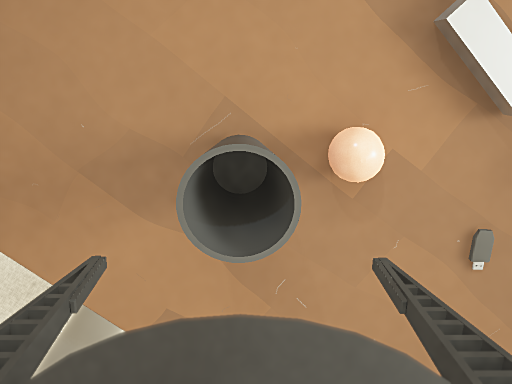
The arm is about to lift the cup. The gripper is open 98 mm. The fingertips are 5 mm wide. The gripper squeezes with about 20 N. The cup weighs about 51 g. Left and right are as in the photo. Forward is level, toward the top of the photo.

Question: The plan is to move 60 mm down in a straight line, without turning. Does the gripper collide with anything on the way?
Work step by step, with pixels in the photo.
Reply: Path of the gripper's tip: (240, 262) to (241, 210)
Height above the table: 155 mm to 95 mm
Nothing is in the way.
Answer: No.
